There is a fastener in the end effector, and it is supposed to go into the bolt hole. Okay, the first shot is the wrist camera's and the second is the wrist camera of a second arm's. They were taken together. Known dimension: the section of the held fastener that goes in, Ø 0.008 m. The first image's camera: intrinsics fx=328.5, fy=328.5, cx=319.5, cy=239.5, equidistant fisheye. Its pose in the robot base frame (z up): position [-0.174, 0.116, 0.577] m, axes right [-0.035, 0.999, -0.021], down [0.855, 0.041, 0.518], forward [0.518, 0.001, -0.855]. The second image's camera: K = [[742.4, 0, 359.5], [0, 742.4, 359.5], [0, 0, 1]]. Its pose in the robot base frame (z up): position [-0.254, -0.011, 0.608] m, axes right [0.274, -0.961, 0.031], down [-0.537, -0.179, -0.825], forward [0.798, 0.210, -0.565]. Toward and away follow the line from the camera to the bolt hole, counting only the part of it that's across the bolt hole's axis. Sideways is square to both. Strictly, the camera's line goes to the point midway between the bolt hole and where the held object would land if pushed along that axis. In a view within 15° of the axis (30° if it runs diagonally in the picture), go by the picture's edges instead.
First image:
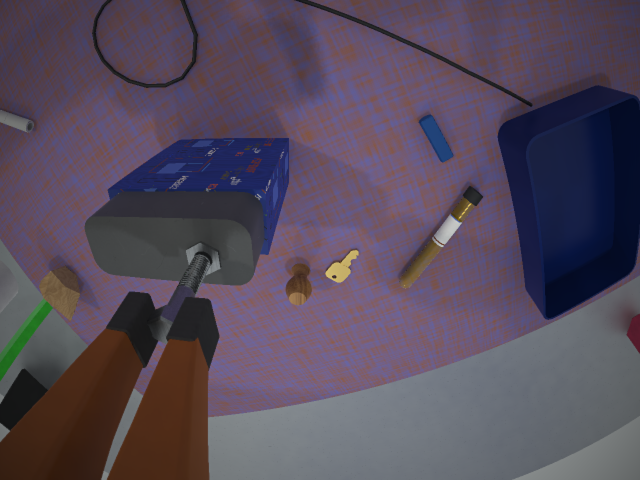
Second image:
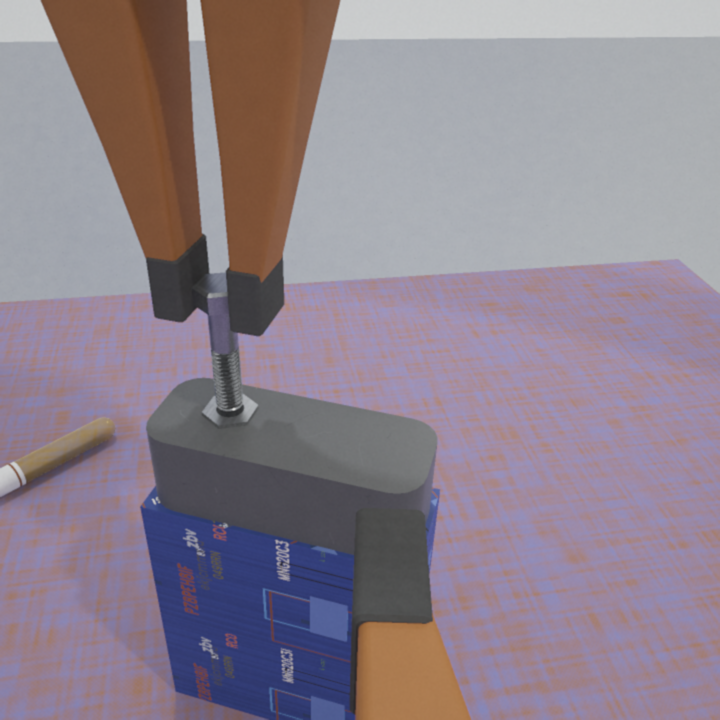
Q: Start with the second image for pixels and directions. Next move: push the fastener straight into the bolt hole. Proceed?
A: Yes. It's lined up and straight, so slide it straight in.
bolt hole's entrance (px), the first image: (203, 259)
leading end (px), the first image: (201, 262)
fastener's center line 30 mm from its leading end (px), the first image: (175, 312)
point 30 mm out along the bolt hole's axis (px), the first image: (177, 309)
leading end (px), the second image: (229, 403)
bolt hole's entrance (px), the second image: (230, 408)
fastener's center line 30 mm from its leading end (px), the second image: (221, 314)
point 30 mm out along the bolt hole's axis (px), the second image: (222, 320)
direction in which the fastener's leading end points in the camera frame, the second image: [-0.03, 0.82, 0.56]
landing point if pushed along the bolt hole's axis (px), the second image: (230, 408)
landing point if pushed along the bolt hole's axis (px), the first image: (203, 259)
